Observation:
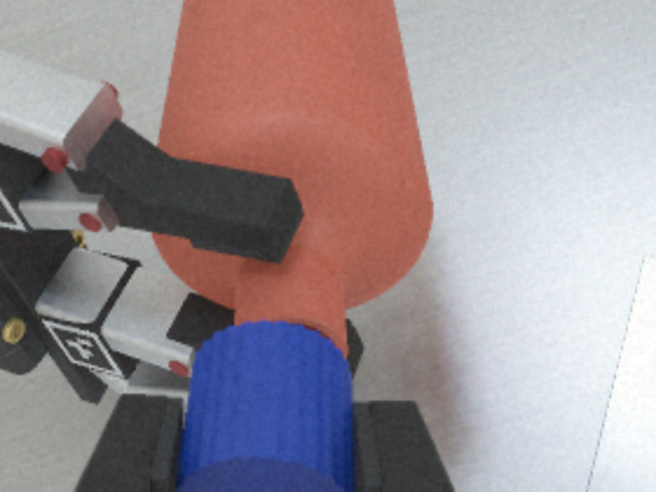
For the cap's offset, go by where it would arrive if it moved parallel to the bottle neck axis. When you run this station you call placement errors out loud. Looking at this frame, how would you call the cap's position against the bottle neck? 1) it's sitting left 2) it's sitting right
1

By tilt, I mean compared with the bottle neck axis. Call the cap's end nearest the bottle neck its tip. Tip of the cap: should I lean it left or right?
Left.

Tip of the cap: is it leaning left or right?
Right.

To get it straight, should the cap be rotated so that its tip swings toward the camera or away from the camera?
Toward the camera

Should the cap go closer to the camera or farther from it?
Farther
